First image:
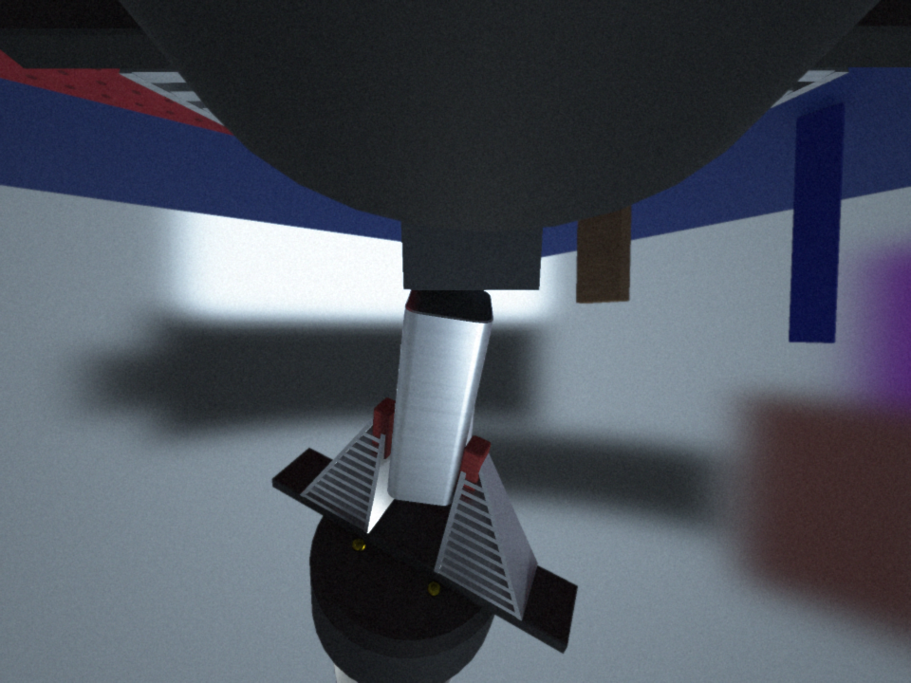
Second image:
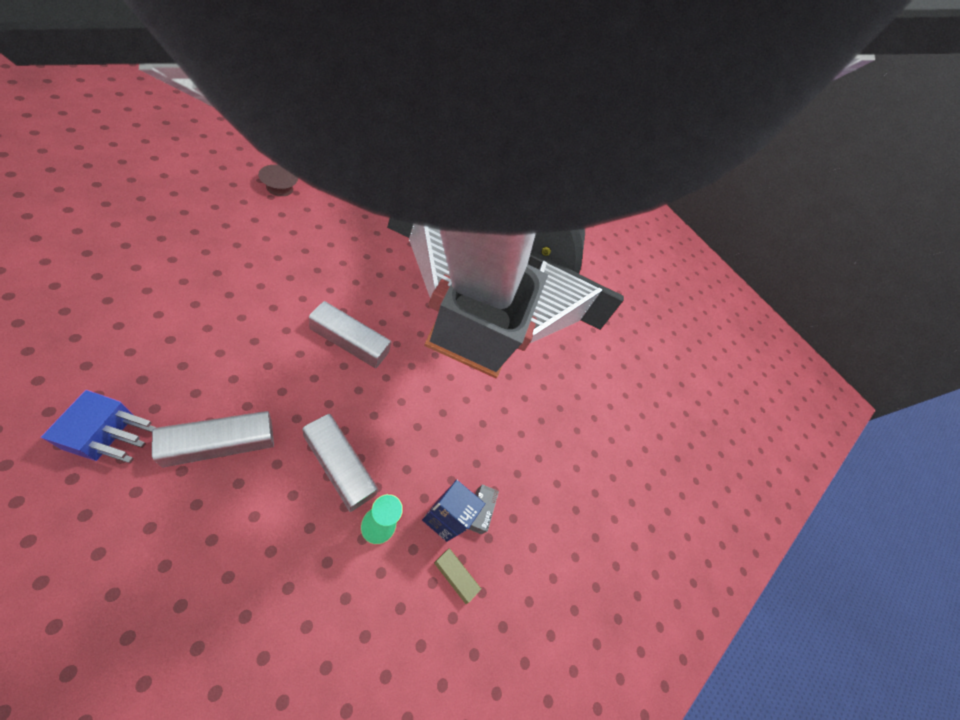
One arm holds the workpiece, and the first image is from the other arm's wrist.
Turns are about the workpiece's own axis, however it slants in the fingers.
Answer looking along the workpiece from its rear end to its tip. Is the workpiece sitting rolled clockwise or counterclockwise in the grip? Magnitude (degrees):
Clockwise, 23°
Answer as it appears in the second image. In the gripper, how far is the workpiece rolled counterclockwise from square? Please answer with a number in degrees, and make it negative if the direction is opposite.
-23
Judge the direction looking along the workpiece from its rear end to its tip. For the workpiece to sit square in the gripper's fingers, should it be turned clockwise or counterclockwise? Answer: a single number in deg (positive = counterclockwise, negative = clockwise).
23
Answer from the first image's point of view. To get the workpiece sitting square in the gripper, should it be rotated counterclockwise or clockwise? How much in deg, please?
Clockwise, 23°
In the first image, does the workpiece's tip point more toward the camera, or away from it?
Toward
